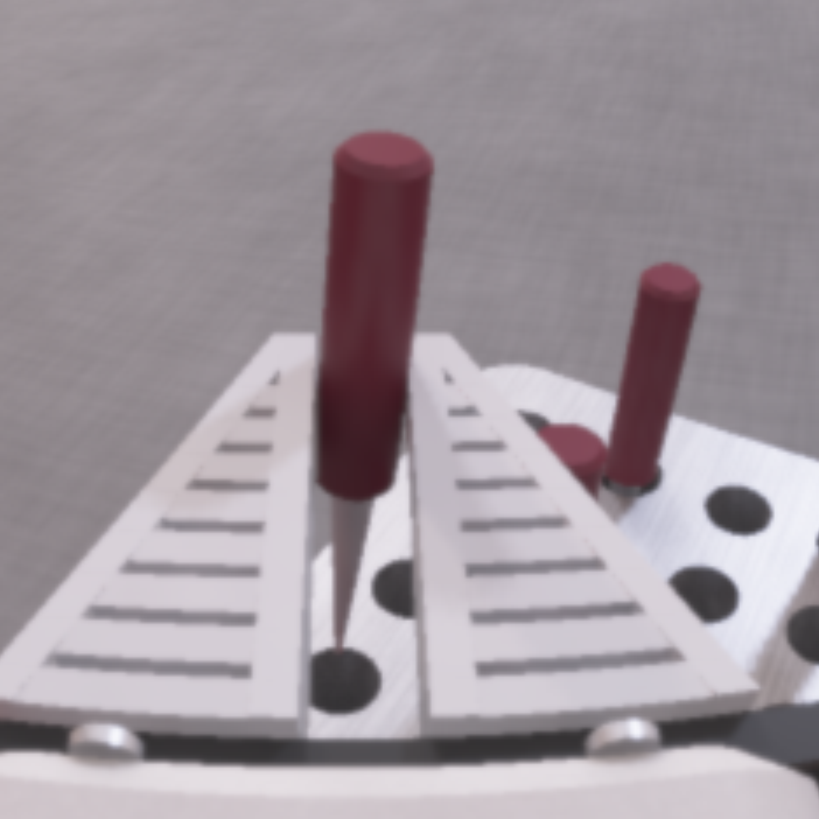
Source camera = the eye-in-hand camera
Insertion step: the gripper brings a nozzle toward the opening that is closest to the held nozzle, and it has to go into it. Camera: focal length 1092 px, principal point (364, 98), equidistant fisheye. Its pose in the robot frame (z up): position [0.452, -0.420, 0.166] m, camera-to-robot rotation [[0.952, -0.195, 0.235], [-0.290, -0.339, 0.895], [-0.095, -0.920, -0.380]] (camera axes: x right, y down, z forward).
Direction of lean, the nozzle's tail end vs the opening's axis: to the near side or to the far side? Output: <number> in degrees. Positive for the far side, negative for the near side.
4
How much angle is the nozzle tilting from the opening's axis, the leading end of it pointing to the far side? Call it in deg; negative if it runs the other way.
-4
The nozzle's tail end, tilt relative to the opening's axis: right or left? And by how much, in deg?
Right, 3 degrees
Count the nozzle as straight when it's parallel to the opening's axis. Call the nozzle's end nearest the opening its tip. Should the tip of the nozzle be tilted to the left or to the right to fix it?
The tip should be tilted to the right.
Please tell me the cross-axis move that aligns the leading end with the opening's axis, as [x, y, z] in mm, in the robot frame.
[1.0, 3.1, 0.2]
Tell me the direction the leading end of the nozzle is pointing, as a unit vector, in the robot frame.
[-0.16, 0.05, -0.99]
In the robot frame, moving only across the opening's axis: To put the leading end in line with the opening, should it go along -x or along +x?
+x
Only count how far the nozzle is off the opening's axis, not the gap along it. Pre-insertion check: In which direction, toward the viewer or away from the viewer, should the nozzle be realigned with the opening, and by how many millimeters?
Away from the viewer, 3.3 mm
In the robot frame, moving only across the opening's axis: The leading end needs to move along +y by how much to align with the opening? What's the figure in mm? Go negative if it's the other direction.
3.1
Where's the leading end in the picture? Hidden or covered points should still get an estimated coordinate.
(338, 650)
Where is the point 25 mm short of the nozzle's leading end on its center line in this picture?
(351, 514)
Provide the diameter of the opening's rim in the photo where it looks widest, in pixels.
86 px
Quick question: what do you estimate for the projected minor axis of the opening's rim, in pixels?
69 px
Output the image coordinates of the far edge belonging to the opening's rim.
(339, 646)
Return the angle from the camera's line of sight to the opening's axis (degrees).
33 degrees
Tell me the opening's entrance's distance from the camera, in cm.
15.5 cm
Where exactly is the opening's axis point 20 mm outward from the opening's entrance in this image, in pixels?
(339, 594)
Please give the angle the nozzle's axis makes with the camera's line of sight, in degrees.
38 degrees
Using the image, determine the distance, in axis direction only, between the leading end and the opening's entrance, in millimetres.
12.2 mm
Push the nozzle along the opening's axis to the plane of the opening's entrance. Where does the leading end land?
(338, 699)
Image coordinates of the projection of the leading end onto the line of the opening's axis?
(339, 630)
